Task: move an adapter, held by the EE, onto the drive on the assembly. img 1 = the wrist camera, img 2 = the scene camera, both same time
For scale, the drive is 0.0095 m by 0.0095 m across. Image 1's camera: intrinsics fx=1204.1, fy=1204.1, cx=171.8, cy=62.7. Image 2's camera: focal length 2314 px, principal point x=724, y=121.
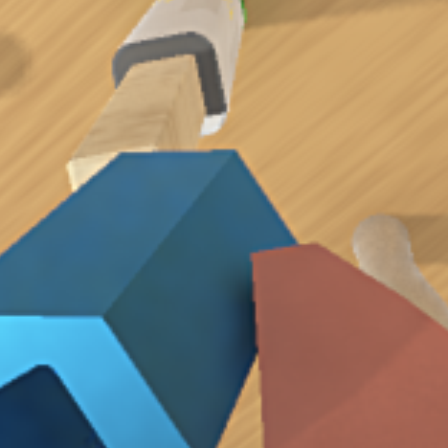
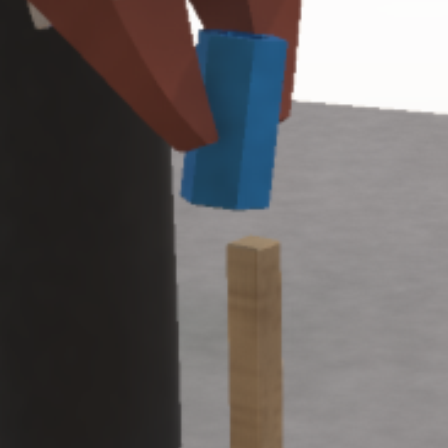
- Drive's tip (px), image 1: x=120, y=199
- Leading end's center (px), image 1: x=186, y=249
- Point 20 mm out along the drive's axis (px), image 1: x=90, y=266
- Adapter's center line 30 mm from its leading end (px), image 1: x=84, y=390
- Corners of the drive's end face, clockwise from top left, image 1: x=72, y=167, x=151, y=153, x=168, y=230, x=89, y=244
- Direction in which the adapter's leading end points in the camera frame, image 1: [0.24, -0.17, 0.95]
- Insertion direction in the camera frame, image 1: [0.08, -0.18, 0.98]
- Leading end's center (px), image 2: x=224, y=202
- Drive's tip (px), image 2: x=253, y=241
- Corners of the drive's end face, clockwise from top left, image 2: x=228, y=243, x=250, y=235, x=277, y=240, x=256, y=248
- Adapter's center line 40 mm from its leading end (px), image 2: x=242, y=36
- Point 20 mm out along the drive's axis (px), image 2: x=252, y=161
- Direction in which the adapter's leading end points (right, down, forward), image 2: [-0.13, 0.99, 0.10]
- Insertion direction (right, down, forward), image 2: [-0.03, 0.97, 0.23]
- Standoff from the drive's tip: 11.0 mm
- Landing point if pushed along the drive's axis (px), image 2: x=225, y=246
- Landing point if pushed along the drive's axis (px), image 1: x=194, y=213
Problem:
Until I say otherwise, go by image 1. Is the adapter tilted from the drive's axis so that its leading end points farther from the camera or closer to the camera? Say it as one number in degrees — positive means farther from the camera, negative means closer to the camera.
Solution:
-3
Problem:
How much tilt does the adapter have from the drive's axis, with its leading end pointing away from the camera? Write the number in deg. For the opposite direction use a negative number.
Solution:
-3
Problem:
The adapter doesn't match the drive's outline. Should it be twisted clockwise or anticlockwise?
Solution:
clockwise
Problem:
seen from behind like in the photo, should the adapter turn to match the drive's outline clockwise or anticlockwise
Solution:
clockwise
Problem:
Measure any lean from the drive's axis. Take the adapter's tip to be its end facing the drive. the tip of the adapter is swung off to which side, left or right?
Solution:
right
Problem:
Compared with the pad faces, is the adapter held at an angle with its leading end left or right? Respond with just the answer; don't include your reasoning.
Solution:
Right
